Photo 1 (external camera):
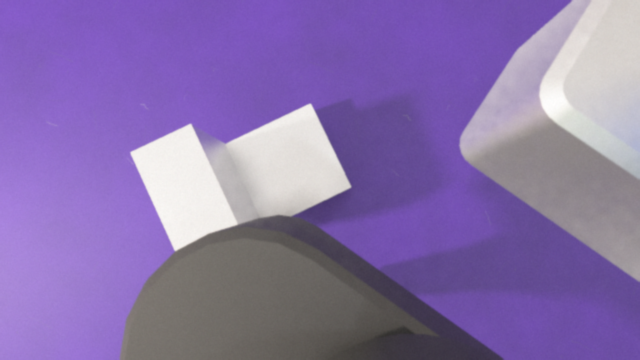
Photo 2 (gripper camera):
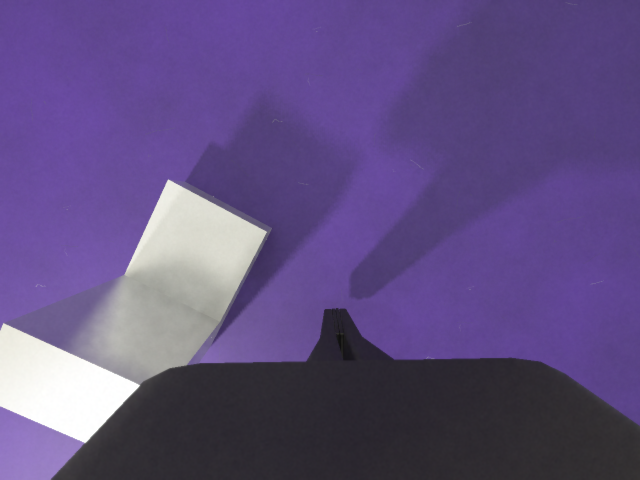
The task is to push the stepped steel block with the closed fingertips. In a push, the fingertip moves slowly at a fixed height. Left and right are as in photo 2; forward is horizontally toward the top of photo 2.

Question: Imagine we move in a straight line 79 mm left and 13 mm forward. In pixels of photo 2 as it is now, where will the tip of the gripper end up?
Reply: (185, 298)

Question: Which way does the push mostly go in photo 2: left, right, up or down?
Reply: left

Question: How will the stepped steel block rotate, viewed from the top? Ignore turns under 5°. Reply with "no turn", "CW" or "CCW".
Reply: no turn

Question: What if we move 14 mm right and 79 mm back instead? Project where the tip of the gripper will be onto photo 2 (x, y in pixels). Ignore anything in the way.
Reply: (357, 449)
